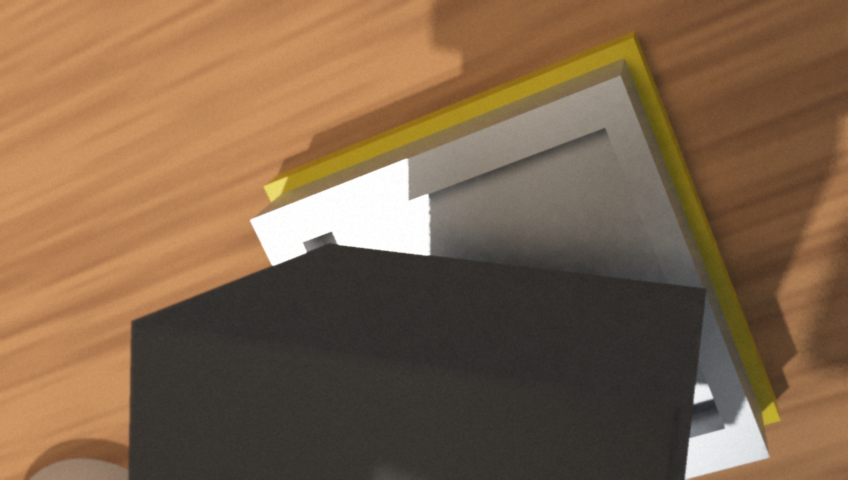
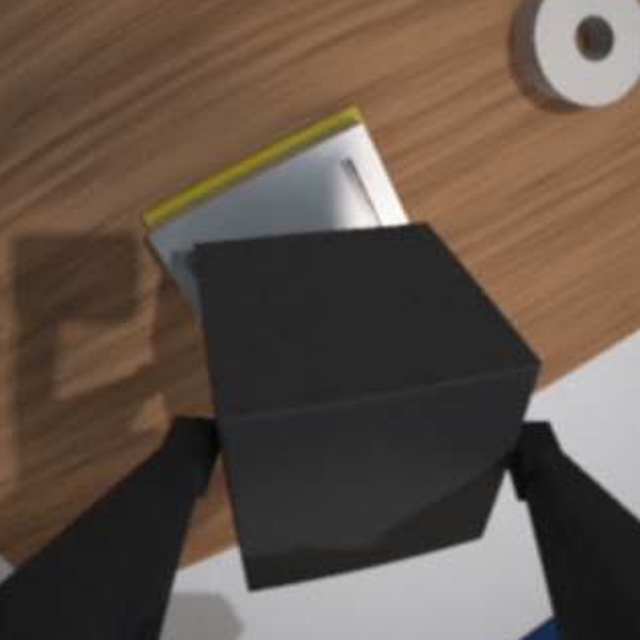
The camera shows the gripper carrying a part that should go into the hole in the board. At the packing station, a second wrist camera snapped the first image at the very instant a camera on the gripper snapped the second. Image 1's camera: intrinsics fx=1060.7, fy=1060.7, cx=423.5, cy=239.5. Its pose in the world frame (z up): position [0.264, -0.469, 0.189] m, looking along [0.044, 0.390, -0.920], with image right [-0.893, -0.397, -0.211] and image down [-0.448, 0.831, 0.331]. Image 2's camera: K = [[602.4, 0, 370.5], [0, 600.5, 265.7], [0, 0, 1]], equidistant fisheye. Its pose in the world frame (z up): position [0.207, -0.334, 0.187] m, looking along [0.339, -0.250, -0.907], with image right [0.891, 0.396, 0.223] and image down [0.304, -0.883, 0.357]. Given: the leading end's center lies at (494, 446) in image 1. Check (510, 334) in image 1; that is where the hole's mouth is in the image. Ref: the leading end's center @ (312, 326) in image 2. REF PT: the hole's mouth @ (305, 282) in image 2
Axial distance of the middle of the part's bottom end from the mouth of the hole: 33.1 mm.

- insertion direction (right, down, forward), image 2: [-0.22, -0.36, 0.91]
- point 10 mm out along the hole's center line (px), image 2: (310, 296)
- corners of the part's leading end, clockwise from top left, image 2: (196, 244), (423, 222), (402, 387), (216, 416)
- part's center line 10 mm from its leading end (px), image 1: (477, 470)
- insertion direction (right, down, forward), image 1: [0.21, -0.33, 0.92]
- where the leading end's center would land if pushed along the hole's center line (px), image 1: (523, 347)
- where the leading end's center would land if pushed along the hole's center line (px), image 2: (297, 276)
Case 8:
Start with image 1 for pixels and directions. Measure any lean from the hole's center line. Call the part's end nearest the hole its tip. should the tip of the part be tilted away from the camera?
no
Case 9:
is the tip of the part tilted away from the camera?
yes
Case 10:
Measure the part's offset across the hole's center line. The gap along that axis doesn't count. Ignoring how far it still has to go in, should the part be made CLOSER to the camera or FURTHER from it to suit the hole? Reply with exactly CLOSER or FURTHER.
CLOSER
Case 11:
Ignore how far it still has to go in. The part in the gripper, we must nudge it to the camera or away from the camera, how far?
To the camera, 2 mm.
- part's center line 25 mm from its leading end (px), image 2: (339, 395)
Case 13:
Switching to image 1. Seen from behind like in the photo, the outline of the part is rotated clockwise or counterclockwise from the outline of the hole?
clockwise
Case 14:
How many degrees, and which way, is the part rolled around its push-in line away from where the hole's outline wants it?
25° clockwise.
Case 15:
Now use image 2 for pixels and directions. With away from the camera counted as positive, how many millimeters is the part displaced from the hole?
-3 mm
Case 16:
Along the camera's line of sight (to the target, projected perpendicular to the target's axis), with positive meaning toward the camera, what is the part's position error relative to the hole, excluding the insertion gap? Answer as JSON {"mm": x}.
{"mm": 3}
